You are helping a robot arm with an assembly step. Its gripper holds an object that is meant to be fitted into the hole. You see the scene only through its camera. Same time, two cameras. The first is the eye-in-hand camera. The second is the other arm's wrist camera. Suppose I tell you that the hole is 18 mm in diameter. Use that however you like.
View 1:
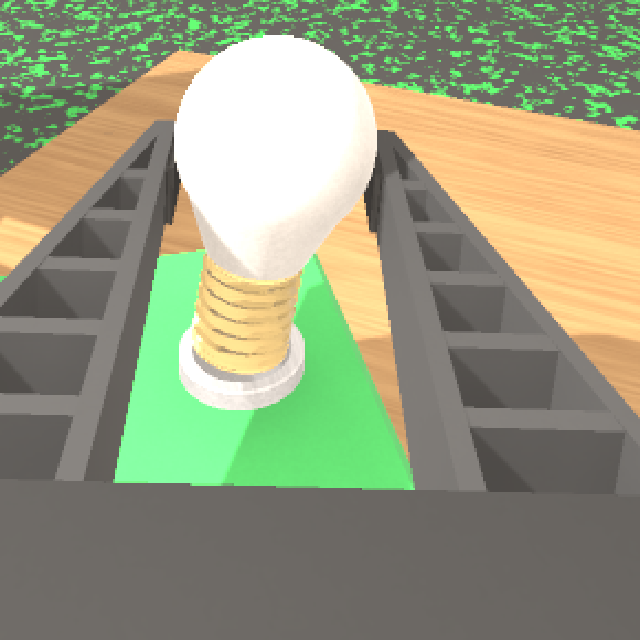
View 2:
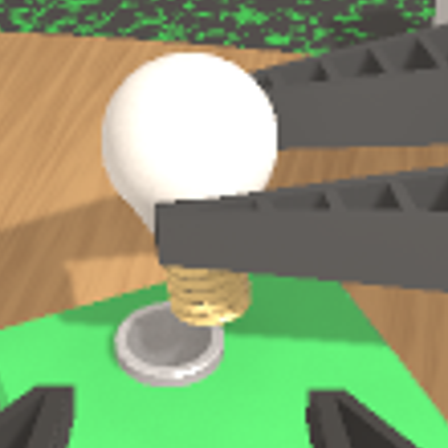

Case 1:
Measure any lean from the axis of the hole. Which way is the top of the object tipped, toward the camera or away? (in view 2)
away

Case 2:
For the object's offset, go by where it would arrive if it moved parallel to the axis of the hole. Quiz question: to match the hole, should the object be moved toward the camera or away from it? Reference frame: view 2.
Toward it

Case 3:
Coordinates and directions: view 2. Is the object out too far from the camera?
Yes

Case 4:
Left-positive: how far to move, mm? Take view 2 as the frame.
8.9 mm

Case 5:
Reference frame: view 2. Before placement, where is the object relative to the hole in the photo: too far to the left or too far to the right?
It's too far to the right.

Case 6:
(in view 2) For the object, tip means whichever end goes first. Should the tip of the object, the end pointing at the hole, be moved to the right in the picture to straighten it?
No

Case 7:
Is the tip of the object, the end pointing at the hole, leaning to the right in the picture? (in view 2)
Yes

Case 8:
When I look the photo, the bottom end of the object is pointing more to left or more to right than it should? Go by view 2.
right
